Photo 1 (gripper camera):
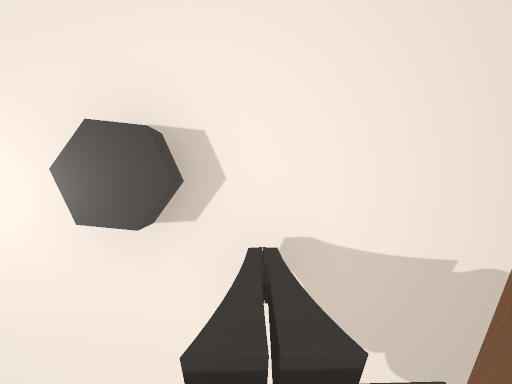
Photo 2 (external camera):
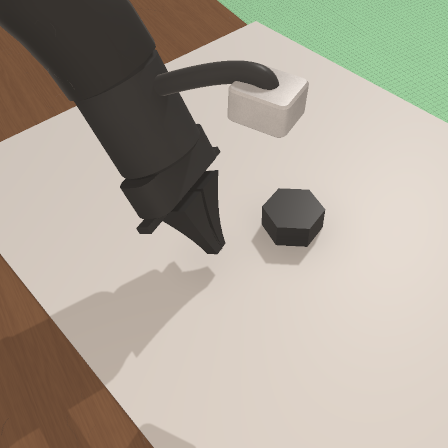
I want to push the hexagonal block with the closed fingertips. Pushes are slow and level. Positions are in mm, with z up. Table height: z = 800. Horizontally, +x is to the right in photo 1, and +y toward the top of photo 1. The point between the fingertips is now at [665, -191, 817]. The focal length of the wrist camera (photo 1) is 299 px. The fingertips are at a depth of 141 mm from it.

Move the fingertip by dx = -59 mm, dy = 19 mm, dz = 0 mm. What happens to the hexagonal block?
It slides, and turns clockwise by about 20° (seen from above).
